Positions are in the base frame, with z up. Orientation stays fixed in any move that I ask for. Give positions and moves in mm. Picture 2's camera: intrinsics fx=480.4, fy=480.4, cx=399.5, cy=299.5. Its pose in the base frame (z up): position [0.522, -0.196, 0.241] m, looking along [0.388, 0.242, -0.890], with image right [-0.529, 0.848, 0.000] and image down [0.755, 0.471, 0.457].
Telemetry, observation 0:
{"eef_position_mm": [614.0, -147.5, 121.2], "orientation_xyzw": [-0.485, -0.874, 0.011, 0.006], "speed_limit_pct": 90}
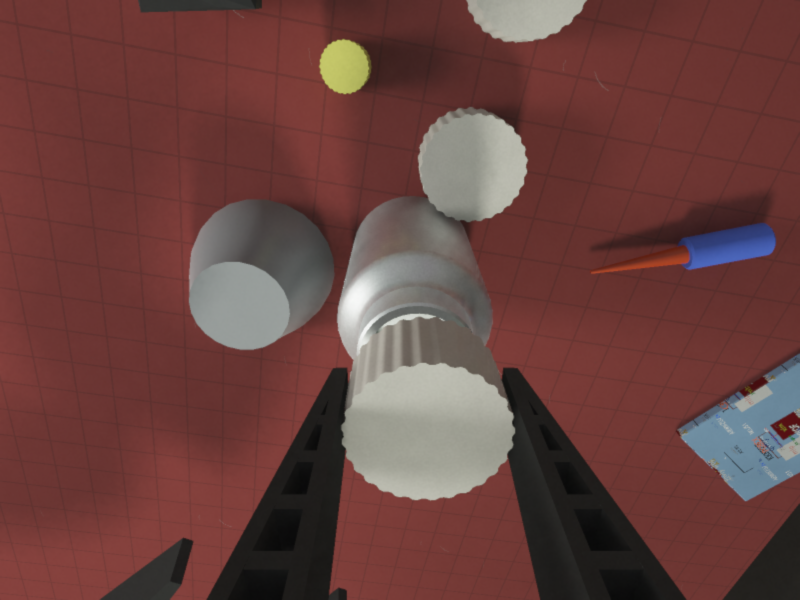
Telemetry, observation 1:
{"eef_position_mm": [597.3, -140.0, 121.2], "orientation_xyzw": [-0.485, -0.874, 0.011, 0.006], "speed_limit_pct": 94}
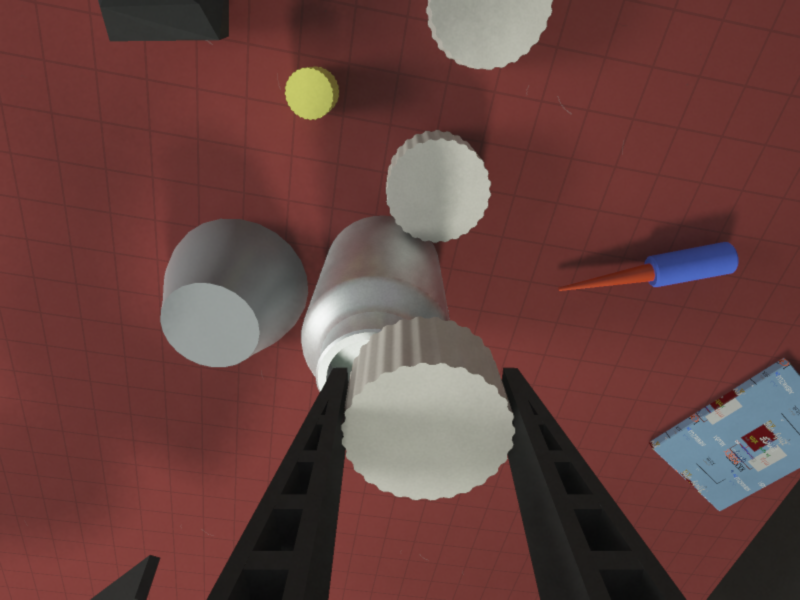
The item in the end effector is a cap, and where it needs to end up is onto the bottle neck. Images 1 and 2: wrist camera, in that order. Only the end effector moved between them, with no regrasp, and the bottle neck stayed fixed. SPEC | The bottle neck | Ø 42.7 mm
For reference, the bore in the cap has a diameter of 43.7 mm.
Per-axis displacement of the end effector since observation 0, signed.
[-16.7, 7.5, 0.0]

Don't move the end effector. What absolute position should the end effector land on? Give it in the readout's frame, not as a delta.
[597.3, -140.0, 121.2]
